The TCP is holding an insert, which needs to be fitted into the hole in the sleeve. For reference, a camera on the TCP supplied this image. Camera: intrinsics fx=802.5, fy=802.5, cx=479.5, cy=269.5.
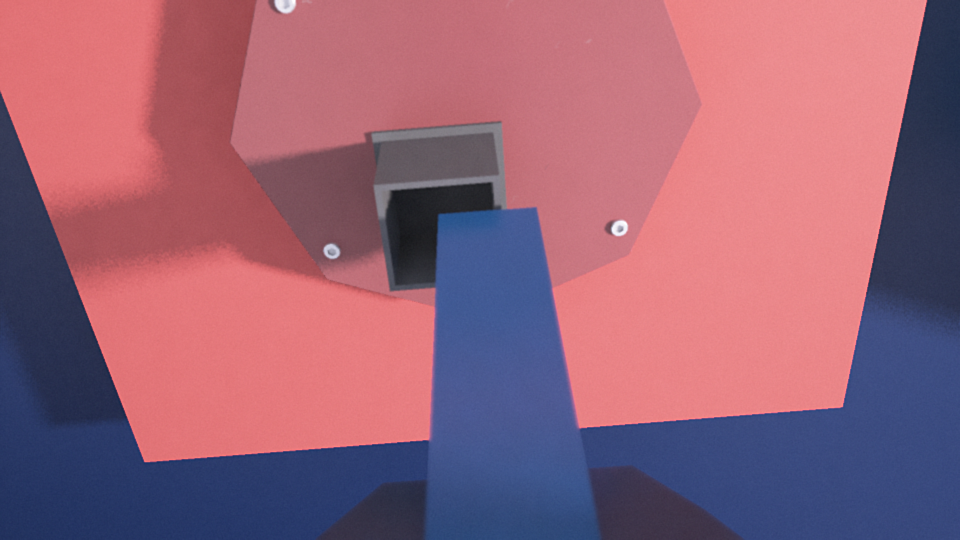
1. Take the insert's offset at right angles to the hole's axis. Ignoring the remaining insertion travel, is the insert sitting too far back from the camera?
Yes.

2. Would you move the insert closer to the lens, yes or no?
Yes

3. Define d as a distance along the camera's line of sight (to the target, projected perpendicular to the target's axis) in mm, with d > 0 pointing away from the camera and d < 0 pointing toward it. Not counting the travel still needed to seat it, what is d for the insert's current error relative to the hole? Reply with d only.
3.1

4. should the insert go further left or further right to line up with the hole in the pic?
further left

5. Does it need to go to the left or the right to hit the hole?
left
